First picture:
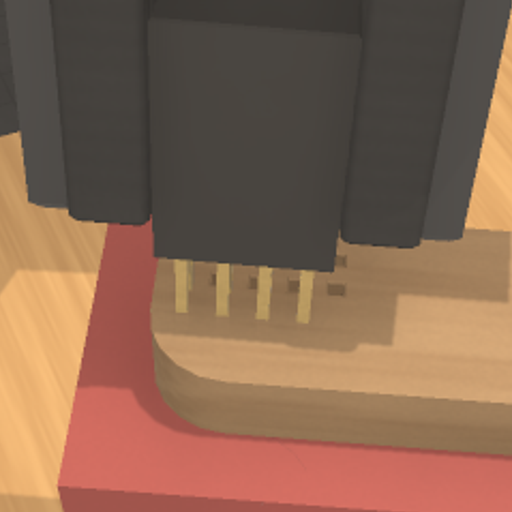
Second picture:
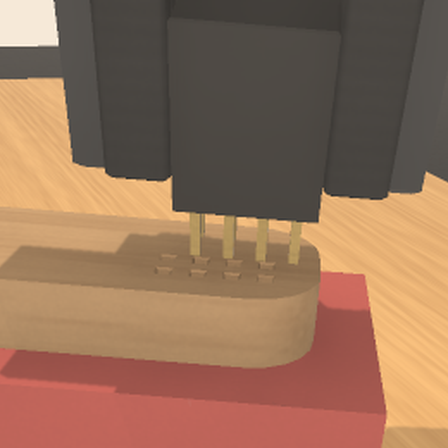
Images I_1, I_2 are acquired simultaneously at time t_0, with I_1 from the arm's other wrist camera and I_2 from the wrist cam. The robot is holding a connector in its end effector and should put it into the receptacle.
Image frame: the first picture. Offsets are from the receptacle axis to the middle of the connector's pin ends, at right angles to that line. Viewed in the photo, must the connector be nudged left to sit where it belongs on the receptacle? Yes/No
No

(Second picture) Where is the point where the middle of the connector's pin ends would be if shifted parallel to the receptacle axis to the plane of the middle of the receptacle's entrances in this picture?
[245, 252]

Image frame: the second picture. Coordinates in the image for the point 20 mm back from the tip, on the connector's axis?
[251, 128]

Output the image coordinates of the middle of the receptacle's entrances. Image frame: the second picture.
[215, 268]

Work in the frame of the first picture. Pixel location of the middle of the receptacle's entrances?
[278, 269]

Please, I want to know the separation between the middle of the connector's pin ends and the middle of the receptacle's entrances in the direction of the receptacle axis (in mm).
0.9 mm

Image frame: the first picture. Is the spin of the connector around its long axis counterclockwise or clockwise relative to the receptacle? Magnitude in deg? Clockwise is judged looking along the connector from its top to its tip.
Clockwise, 1 deg

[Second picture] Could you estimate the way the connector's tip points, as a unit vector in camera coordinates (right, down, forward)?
[-0.06, 0.69, 0.72]

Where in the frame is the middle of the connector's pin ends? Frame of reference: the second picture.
[245, 247]

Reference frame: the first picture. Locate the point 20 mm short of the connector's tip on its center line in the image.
[251, 155]

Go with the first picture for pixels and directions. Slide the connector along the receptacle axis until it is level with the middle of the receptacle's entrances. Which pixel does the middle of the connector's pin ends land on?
[243, 307]

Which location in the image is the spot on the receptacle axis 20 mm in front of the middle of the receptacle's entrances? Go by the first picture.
[287, 146]

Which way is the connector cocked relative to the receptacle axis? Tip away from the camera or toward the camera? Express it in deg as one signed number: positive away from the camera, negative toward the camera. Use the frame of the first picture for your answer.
-14

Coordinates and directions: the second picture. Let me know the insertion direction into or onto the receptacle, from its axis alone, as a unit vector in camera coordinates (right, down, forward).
[-0.07, 0.84, 0.53]

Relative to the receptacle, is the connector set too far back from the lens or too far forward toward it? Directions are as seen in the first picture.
Too far forward toward the lens, 6.9 mm.

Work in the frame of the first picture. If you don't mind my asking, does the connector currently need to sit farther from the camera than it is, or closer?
farther

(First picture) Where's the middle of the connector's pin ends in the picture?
[244, 302]
